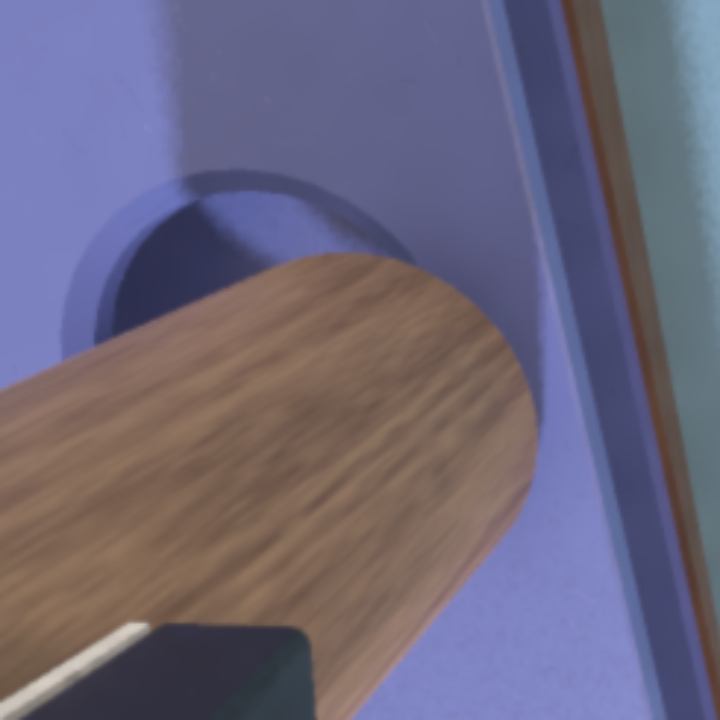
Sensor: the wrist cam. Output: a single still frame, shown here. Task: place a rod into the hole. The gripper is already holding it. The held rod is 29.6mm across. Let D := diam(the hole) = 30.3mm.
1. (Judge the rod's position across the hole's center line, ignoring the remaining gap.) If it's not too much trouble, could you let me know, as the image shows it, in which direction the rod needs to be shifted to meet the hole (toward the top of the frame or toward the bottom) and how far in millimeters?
Toward the top of the frame, 4.1 mm

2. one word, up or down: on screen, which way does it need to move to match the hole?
up
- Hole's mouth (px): (263, 374)
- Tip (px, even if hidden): (371, 421)
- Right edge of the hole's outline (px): (439, 373)
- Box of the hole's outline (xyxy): [85, 194, 439, 543]
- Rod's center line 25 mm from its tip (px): (274, 495)

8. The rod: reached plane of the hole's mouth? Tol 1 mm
Yes
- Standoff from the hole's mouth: 0.0002 m
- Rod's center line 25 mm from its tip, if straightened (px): (274, 495)
